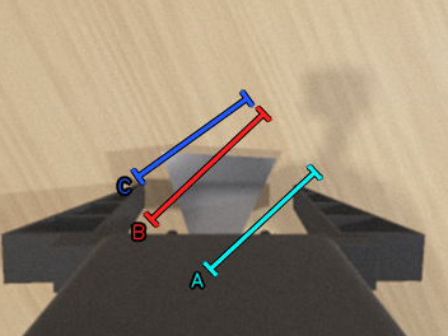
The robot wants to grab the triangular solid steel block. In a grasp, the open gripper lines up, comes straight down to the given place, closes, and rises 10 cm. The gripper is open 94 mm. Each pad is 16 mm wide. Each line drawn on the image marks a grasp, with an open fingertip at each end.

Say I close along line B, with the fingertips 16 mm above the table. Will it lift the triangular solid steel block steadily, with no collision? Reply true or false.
false
